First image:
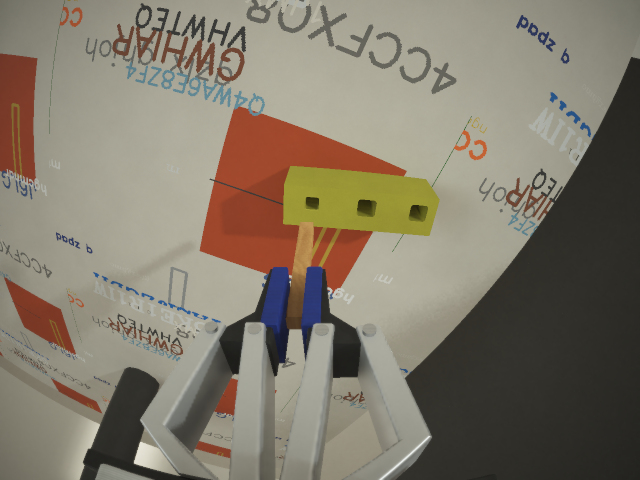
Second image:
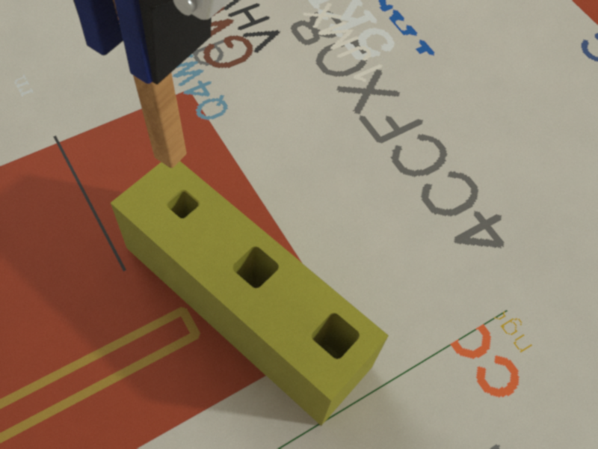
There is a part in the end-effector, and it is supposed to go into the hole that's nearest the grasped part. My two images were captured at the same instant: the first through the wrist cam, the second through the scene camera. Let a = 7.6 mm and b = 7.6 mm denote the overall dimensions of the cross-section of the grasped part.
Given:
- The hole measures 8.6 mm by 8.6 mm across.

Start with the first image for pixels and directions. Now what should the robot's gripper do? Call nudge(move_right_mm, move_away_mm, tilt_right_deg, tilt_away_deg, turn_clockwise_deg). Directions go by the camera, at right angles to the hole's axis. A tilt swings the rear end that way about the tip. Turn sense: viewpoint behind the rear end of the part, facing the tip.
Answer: nudge(1.3, -0.4, 0, -1, 6)
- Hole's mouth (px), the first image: (312, 203)
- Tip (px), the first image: (306, 227)
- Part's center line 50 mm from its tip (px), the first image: (299, 290)
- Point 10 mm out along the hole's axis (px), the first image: (311, 211)
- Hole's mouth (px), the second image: (182, 204)
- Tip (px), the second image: (170, 154)
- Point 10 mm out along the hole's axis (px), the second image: (179, 189)
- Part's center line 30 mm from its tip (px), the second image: (156, 93)
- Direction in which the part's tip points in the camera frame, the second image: [-0.04, 0.46, 0.88]
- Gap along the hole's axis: 29.1 mm
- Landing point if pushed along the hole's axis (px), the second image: (179, 202)
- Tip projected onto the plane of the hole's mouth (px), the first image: (309, 204)
